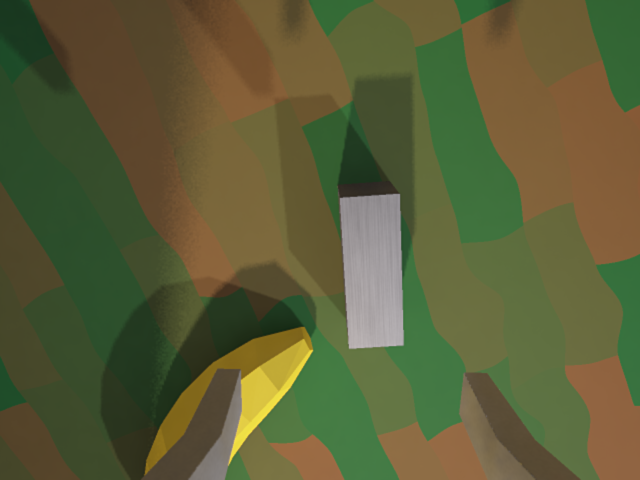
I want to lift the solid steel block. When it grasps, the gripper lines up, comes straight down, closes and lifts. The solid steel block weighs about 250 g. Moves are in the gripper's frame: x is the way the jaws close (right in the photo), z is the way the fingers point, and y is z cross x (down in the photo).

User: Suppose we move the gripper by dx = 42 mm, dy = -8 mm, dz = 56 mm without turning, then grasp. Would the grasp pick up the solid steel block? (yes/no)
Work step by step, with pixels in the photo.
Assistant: Open fingertips: (369, 291) and (530, 293)
Their height above the table: 14 mm
Way in: a finger hits the solid steel block at (353, 319).
Answer: no

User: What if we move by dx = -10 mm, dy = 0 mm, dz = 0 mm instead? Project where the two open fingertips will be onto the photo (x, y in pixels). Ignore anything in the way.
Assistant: (205, 389) and (425, 393)

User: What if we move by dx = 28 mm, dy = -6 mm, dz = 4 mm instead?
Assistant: (338, 367) and (555, 371)

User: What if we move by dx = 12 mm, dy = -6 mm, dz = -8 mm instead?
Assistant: (280, 389) and (515, 393)

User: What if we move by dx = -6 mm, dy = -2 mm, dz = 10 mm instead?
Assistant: (227, 366) and (435, 370)

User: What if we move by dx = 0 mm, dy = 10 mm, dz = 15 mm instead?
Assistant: (249, 389) and (445, 392)

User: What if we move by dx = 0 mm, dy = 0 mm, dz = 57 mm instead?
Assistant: (263, 307) and (422, 310)
